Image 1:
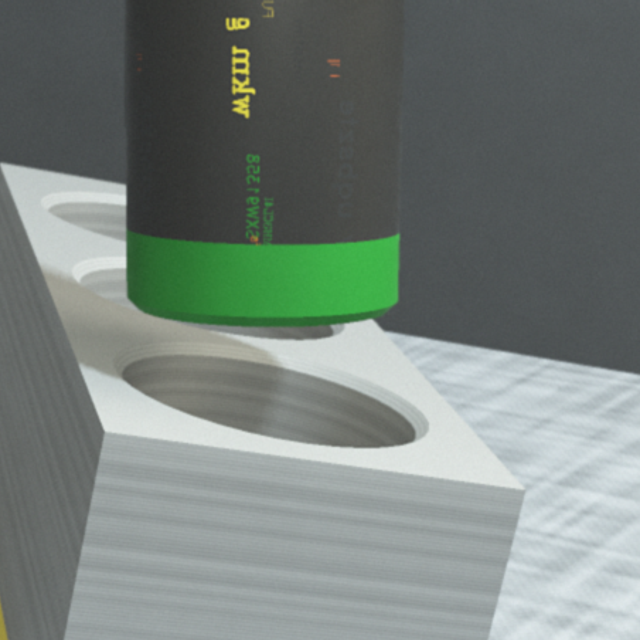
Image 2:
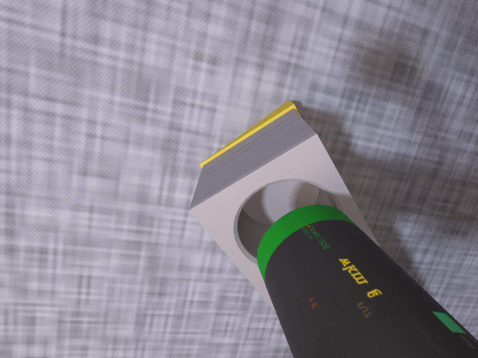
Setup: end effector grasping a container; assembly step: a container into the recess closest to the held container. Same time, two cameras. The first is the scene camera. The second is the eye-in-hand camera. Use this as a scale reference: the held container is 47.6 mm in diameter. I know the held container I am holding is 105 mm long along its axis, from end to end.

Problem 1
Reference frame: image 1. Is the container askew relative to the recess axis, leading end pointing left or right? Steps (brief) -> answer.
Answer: Leading end at (262, 307)
50 mm back along its center line: (265, 18)
If it were straight, that would be at (322, 26)
The difference has a component of 58.1 px left
At about 5.88 px/mm, that's 58.1 / 5.88 = 9.9 mm
Its rear end leans asin(9.9 / 50) = 11° that way, so its leading end points right
=> right

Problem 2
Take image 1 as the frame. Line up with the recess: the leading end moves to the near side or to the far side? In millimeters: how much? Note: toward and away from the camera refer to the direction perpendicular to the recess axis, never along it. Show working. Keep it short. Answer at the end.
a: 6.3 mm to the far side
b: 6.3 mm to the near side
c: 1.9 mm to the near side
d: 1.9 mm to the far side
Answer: Image 1: leading end at (262, 307), recess at (272, 392)
Image 2: leading end at (304, 246), recess at (288, 228)
Let g be the gap along the axis, d the offset away from image 1's camera, and s the offset to the right in image 1
s ≈ -4.8 mm
In image 1 it looks 14.1 mm out along the axis: 0.97 g + 0.26 d = 14.1
In image 2 it looks 9.7 mm out along the axis: 0.59 g + 0.81 d + 0.03 s = 9.7
Solving: g = 14.0 mm, d = 1.9 mm
=> c

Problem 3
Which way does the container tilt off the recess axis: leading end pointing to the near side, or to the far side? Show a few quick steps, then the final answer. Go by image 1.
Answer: If it were straight, the container would be seen about 77° from end-on
It's seen about 82° from end-on
Its rear end leans 82 - 77 = 5° to the far side, so its leading end points to the near side
=> near side
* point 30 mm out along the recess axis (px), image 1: (308, 228)
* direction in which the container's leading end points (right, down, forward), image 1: [-0.02, 0.98, 0.20]
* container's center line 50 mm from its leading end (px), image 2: (372, 348)
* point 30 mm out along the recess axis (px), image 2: (300, 270)
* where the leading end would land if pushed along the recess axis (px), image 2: (298, 229)
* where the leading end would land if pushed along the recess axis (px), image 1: (246, 383)

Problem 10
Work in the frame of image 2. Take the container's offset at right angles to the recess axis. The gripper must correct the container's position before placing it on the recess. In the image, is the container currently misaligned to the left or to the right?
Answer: To the right

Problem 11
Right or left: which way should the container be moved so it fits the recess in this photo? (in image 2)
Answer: left

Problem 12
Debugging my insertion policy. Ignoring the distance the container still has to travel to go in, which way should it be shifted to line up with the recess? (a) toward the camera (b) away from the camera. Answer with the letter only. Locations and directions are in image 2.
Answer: a

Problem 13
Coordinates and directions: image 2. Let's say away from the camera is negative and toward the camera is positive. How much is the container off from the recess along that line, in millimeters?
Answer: -1.9 mm
